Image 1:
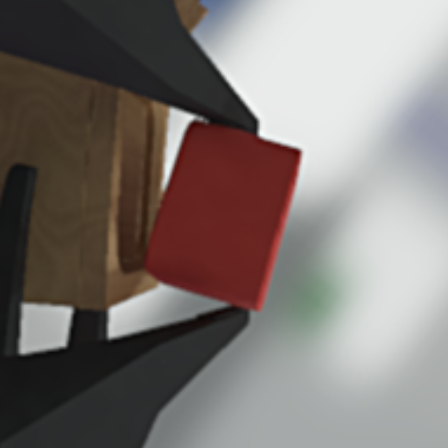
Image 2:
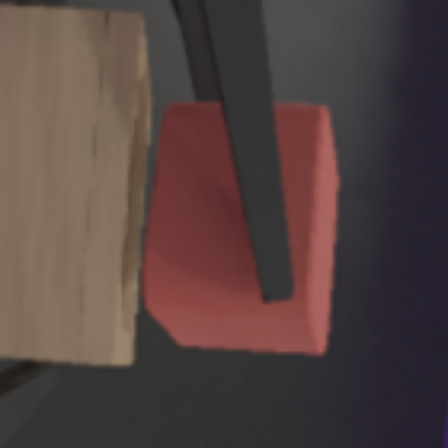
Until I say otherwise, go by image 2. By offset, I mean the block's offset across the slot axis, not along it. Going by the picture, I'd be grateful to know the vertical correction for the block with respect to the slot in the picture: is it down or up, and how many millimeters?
Up, 2.2 mm

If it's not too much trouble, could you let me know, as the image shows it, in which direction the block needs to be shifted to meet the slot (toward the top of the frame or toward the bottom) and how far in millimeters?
Toward the top of the frame, 2.2 mm

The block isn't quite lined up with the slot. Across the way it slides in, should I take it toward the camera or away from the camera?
away

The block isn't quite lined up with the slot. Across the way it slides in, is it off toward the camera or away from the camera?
toward

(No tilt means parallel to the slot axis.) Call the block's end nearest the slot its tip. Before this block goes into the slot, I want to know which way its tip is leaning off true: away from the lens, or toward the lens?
Away from the lens
